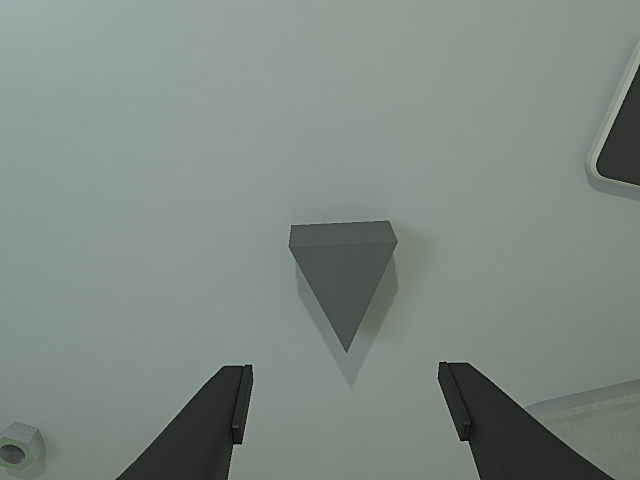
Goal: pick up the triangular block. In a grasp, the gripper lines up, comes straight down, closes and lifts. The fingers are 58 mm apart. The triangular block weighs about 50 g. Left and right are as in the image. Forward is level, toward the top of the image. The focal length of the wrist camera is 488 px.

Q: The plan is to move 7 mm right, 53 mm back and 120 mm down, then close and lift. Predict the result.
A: It's held firmly, and lifts cleanly.

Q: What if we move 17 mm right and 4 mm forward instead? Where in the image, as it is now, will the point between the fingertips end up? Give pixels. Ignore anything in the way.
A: [400, 361]

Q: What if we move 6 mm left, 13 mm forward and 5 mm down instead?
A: [326, 325]

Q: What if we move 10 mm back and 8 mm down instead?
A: [343, 381]

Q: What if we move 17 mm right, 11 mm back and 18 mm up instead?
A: [407, 441]
